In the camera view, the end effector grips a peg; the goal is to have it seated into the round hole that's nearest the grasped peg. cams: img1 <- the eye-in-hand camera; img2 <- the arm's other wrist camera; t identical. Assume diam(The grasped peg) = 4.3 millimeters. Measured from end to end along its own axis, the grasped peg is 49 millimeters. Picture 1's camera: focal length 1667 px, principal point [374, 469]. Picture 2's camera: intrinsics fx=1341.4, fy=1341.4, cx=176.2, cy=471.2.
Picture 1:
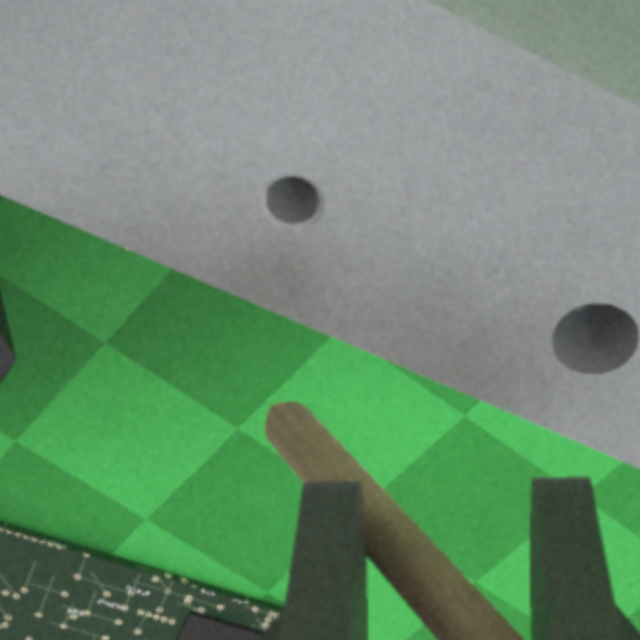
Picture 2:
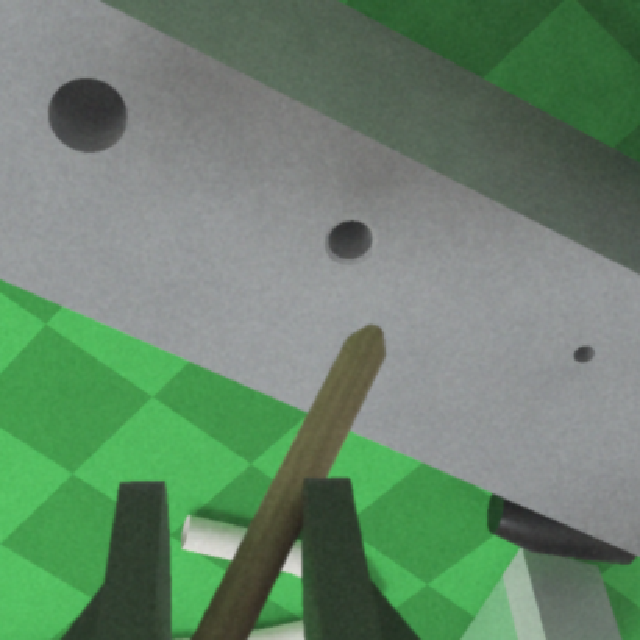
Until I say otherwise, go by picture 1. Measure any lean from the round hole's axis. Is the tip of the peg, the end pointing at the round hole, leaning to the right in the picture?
No
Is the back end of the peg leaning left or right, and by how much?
Right, 22°
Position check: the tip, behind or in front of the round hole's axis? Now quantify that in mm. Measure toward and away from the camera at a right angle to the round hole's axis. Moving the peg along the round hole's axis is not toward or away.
4.9 mm behind
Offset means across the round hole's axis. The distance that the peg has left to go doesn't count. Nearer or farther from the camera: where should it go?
nearer
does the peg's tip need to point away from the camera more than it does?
no
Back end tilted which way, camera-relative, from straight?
Toward the camera.
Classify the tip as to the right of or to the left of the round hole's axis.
Right
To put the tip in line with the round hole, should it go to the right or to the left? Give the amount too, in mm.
0.8 mm left
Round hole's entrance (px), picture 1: [292, 202]
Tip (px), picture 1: [278, 413]
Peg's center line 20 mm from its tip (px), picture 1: [368, 514]
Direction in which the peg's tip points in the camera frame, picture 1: [-0.38, -0.40, 0.83]
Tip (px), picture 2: [374, 331]
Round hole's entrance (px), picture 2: [350, 242]
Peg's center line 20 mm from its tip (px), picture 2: [299, 480]
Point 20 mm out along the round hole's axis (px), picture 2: [366, 338]
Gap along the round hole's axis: 26.2 mm
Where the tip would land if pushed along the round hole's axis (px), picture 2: [352, 203]
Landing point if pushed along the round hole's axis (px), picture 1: [296, 248]
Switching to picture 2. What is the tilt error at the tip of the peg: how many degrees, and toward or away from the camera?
8° toward the camera
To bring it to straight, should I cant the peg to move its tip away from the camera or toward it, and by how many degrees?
Tip away from the camera, 8°
